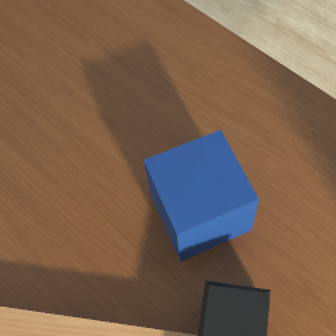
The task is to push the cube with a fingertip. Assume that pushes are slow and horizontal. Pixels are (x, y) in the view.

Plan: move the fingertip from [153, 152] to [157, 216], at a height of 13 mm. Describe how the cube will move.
It slides, and turns counterclockwise by about 50° (seen from above).
